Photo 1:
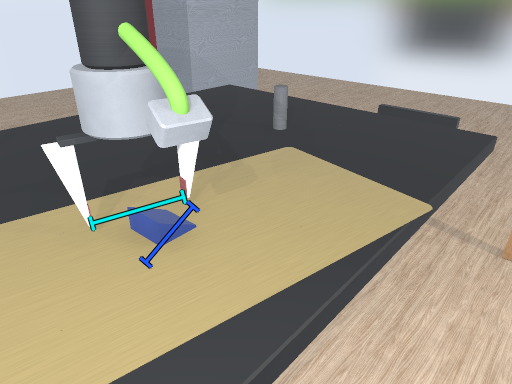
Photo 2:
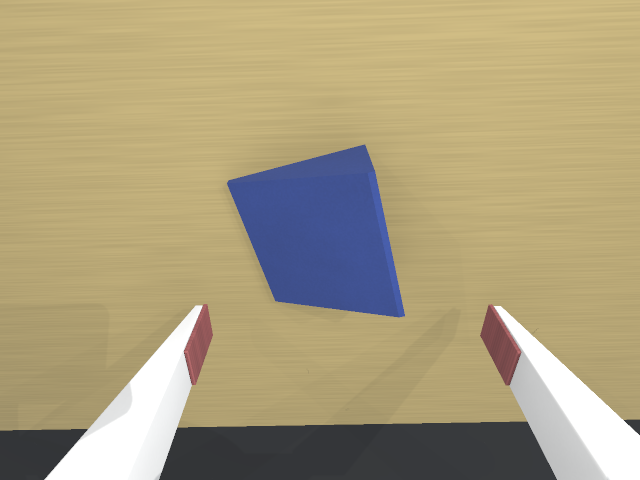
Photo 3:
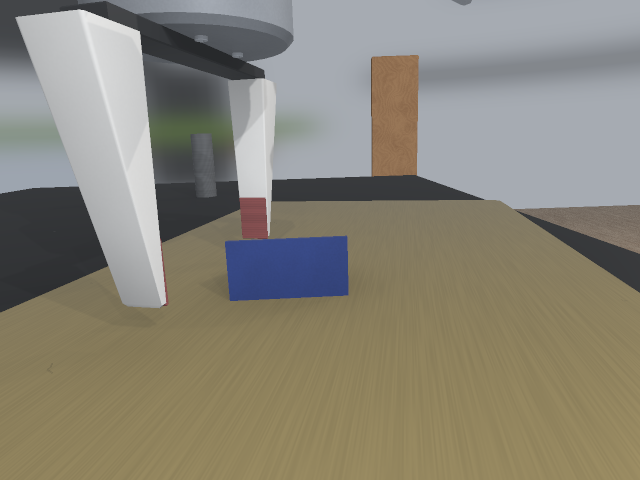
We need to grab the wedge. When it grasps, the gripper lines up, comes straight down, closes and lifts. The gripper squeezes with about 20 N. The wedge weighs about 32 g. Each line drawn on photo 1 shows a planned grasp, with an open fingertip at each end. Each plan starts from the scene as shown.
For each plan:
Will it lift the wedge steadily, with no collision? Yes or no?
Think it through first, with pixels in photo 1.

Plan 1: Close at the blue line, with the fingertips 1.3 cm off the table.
Open fingertips: (145, 262) and (192, 206)
Way in: clear.
The fingers overlap it by 1.2 cm from their tips.
They meet a corner or a slope.
That's too steep for friction to hold.
Answer: No

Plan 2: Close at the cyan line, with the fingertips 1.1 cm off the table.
Open fingertips: (91, 223) and (183, 196)
Way in: clear.
The fingers overlap it by 0.2 cm from their tips.
They meet a corner or a slope.
That's too steep for friction to hold.
Answer: No
